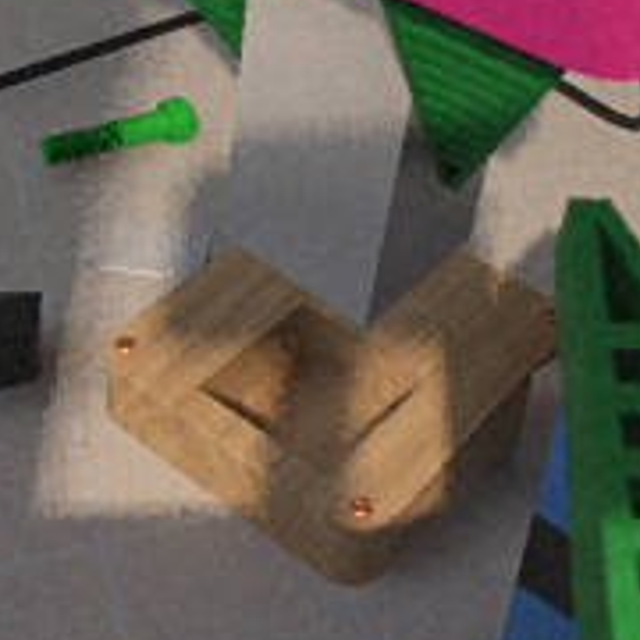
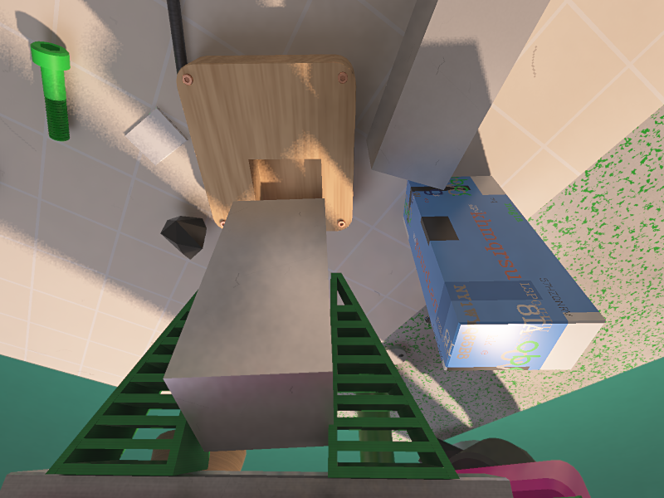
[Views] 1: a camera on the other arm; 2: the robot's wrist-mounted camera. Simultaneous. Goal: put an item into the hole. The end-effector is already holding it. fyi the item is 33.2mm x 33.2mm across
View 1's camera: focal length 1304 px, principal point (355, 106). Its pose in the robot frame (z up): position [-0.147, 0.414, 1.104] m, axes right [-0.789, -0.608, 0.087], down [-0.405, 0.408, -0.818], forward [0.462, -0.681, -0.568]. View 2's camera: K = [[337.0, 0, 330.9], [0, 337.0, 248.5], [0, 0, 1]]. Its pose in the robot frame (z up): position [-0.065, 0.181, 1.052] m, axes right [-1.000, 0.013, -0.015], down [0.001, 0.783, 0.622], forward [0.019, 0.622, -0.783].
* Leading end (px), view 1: (347, 236)
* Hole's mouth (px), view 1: (314, 382)
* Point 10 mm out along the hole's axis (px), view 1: (317, 347)
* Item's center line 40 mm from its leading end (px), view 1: (380, 59)
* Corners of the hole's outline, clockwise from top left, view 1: (197, 387), (303, 302), (427, 378), (327, 476)
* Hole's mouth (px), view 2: (288, 191)
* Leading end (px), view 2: (283, 237)
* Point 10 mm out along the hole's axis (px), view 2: (285, 202)
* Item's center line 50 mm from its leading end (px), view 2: (270, 341)
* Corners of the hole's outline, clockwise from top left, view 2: (248, 159), (321, 158), (323, 220), (259, 220)
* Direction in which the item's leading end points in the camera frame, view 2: [-0.04, -0.60, 0.80]
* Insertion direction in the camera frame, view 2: [0.01, -0.62, 0.78]
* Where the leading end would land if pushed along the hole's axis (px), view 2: (294, 188)
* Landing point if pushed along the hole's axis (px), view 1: (331, 385)

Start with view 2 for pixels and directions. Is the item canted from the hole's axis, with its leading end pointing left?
Yes

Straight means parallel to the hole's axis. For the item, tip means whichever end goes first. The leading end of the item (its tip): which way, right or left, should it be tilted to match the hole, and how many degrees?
Right, 3°

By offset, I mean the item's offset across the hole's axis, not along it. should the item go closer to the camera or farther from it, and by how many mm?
farther from the camera, 2.6 mm

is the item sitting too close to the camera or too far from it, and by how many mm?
too close to the camera, 2.6 mm

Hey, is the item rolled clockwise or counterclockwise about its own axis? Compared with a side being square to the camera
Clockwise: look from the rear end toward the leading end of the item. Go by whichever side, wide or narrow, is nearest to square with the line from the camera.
Counterclockwise

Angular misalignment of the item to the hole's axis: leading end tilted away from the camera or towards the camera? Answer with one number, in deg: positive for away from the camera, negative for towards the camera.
2

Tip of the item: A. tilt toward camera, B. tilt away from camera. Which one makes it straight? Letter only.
A

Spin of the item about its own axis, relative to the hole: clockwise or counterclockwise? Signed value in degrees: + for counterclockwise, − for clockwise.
0
